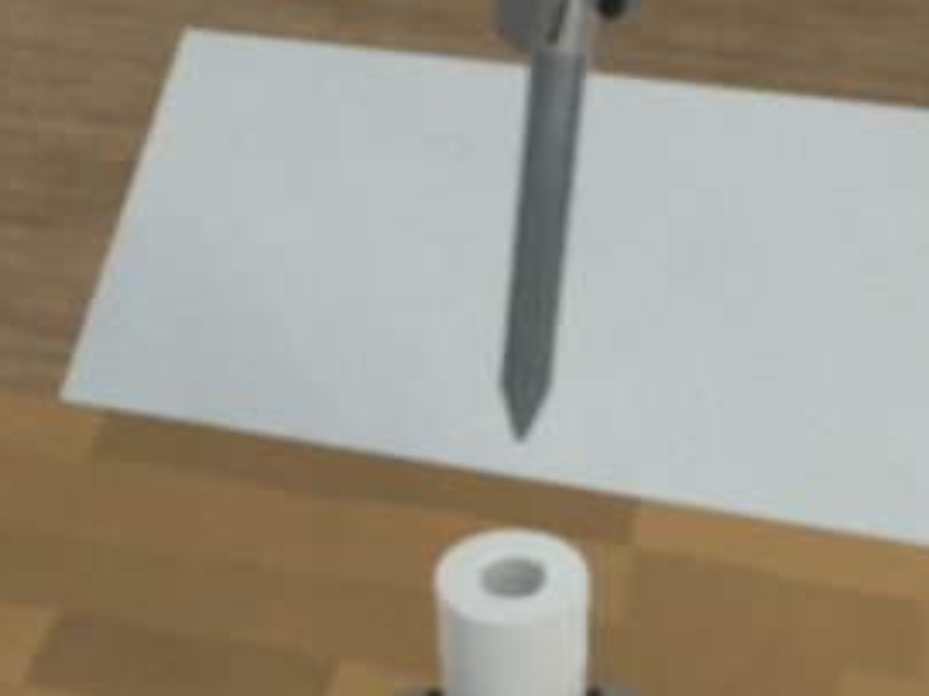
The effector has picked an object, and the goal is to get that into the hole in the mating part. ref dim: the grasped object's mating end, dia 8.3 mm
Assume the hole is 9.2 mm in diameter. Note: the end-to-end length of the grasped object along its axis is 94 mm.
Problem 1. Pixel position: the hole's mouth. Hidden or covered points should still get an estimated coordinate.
(511,575)
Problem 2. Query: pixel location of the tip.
(520,440)
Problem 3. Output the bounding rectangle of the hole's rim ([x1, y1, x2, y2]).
[477, 554, 546, 597]
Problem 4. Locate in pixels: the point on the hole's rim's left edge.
(477,576)
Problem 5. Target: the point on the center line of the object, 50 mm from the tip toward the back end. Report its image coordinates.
(558,72)
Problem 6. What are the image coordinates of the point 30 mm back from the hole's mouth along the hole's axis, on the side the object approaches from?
(507,373)
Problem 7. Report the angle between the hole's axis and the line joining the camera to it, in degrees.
52°
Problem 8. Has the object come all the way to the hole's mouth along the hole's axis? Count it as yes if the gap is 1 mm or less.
yes
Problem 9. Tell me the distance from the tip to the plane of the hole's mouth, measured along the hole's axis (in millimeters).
1.0 mm
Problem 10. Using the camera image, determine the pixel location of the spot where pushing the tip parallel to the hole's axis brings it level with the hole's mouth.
(520,445)
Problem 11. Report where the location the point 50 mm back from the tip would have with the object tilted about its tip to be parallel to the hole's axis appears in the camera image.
(515,91)
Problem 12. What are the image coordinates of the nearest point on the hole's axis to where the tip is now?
(511,569)
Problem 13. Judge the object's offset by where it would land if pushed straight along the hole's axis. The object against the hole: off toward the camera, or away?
away
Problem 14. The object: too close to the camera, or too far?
Too far
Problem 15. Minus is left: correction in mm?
-1.5 mm
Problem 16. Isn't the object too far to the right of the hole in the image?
Yes
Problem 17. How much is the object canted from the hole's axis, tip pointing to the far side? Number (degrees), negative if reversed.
-18
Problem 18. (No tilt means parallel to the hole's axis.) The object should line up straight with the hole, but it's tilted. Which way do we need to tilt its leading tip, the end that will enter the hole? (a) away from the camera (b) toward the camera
a
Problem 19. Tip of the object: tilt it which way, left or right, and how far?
7° to the right
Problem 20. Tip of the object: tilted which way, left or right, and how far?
7° to the left
